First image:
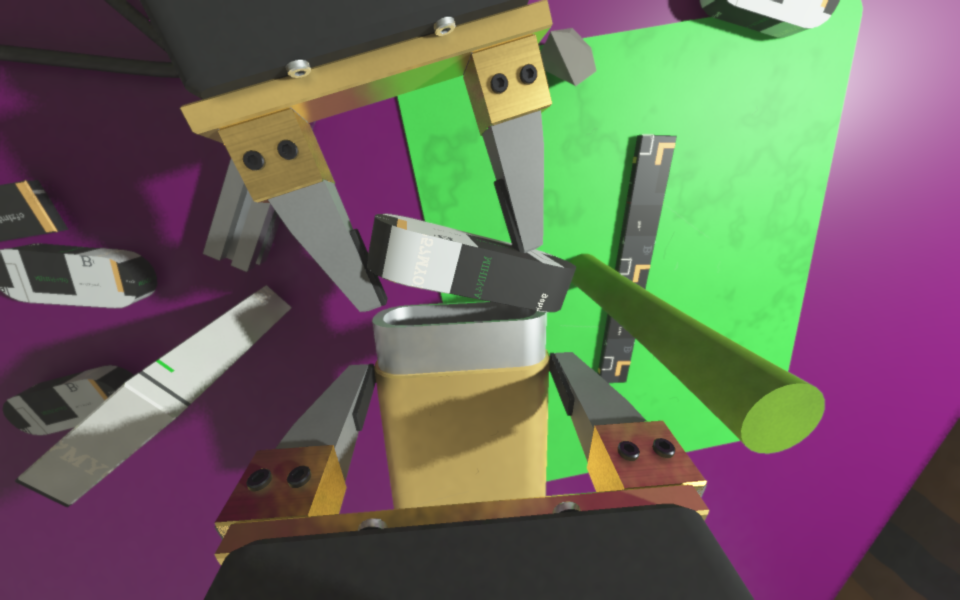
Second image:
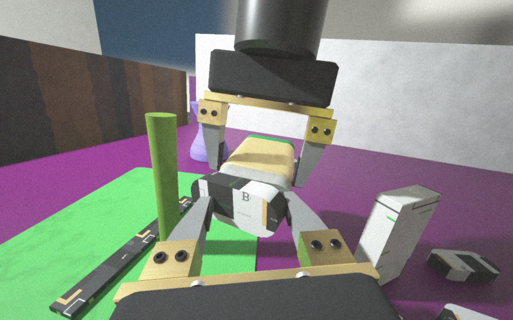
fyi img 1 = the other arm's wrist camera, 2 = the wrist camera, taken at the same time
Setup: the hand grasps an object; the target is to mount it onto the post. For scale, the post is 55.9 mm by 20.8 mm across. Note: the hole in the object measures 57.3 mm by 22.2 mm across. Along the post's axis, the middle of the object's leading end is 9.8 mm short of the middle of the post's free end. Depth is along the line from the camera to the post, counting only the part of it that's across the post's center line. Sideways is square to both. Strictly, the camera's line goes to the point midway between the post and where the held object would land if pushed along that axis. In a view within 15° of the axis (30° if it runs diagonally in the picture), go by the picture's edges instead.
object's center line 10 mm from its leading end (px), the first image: (477, 254)
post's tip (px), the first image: (460, 312)
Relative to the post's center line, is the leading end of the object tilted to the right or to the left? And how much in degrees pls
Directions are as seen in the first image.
17 deg left
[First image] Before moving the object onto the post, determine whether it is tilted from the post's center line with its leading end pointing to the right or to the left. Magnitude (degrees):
17 deg left
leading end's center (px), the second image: (241, 195)
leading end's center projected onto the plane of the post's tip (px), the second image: (245, 187)
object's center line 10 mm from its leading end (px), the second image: (232, 203)
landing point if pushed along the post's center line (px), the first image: (470, 314)
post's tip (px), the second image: (249, 191)
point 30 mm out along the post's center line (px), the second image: (236, 221)
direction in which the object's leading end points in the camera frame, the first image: [-0.26, 0.92, 0.29]
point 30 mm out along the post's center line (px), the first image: (455, 218)
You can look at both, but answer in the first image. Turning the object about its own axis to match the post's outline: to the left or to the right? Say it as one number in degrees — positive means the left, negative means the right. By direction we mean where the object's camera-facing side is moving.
7
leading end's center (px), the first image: (468, 284)
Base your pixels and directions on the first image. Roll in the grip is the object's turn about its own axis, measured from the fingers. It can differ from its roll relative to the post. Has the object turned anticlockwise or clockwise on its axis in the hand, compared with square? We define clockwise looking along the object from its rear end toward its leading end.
clockwise
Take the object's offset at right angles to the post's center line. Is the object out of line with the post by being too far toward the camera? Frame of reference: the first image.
Yes
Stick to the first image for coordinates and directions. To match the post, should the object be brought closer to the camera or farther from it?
Farther
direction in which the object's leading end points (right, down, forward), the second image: [0.48, -0.30, 0.82]
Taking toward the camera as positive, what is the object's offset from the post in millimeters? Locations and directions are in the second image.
1.7 mm
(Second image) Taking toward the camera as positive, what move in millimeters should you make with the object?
-1.7 mm
